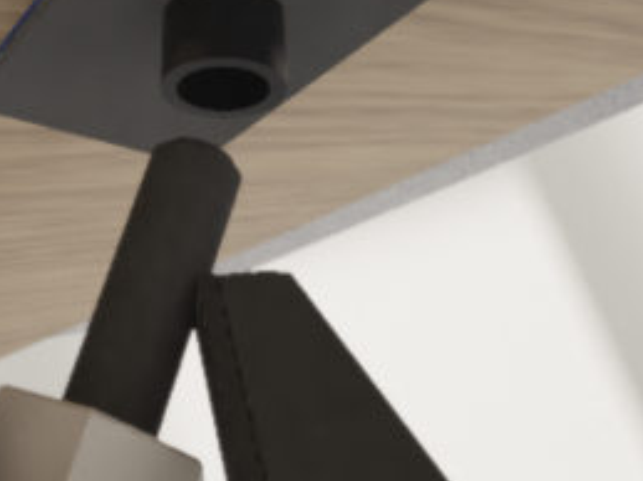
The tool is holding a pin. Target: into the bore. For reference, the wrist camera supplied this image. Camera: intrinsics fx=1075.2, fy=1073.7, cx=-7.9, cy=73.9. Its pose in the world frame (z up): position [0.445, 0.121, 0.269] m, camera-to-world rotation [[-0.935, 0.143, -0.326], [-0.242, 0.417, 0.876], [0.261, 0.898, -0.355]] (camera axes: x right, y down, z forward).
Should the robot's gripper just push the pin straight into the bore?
Not yet. Swing the pin's tail end 16.7 deg to the right and 2.4 deg nearer to the camera, pivoting on its leading end. Shift the pin 2.3 mm to the right and 1.2 mm nearer to the camera. Then push it straight in.
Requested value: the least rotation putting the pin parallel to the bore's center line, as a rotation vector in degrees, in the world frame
[8, -14, -4]
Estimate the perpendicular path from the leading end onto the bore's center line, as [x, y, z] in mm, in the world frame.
[-1.5, -2.0, 0.5]
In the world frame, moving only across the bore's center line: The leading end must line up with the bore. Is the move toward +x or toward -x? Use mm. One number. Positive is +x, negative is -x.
-1.5
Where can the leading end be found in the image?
[201, 152]
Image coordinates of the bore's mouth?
[222, 89]
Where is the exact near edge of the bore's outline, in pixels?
[223, 66]
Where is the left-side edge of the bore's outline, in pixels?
[175, 89]
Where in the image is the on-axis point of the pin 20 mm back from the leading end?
[142, 321]
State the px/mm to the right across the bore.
9.1
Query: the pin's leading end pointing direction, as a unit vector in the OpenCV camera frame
[0.38, -0.85, 0.38]
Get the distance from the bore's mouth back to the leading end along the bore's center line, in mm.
7.2
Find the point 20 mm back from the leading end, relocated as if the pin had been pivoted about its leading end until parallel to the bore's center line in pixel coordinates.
[199, 330]
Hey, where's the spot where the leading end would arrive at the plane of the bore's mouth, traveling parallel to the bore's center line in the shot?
[202, 94]
